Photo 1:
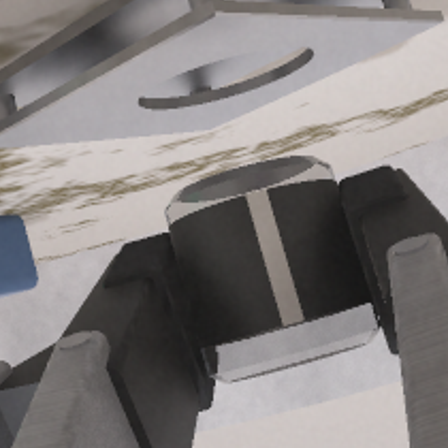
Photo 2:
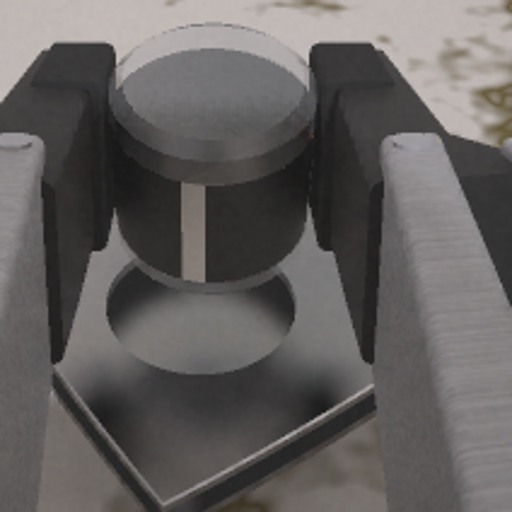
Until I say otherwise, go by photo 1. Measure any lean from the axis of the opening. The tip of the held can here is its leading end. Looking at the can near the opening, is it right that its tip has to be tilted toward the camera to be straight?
Yes

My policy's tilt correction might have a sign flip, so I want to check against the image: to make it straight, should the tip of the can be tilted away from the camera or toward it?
The tip should be tilted toward the camera.

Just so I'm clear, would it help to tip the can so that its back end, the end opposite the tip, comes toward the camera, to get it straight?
No

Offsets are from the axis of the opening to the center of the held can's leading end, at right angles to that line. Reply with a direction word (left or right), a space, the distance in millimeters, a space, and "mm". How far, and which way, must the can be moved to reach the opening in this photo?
right 1.8 mm

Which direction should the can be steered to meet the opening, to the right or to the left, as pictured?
It should be steered to the right.
